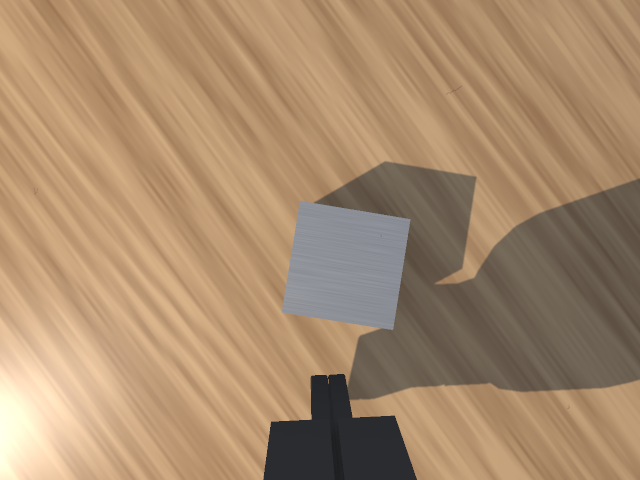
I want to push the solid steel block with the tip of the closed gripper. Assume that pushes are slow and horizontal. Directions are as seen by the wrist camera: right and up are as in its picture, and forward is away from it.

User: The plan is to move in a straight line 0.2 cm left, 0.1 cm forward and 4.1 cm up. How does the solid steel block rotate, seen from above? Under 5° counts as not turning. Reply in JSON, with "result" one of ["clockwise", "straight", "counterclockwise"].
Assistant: {"result": "clockwise"}

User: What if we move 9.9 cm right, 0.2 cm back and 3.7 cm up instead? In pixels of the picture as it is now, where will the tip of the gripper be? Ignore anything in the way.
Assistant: [607, 299]

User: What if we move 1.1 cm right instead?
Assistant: [357, 401]

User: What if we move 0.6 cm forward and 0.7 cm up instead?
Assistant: [328, 374]

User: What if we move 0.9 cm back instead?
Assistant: [329, 413]
